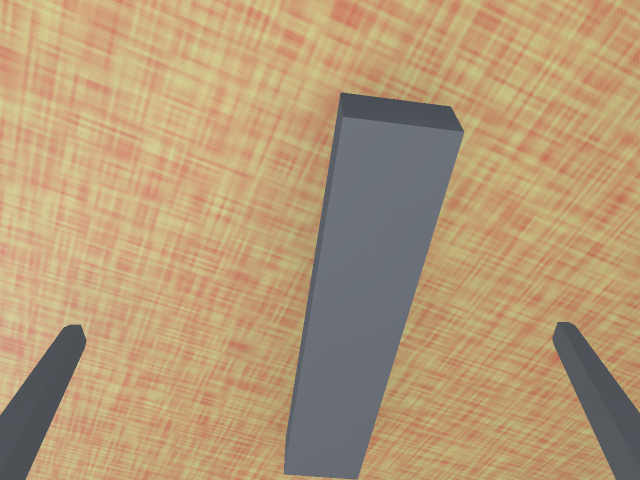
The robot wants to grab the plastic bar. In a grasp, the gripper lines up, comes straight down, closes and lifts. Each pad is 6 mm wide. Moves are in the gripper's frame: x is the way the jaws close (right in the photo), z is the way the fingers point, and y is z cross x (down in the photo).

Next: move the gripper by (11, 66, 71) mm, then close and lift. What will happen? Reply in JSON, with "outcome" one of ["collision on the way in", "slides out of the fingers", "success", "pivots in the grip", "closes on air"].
{"outcome": "success"}

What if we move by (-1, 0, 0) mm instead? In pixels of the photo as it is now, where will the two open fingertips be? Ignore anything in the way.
(78, 332) and (549, 330)
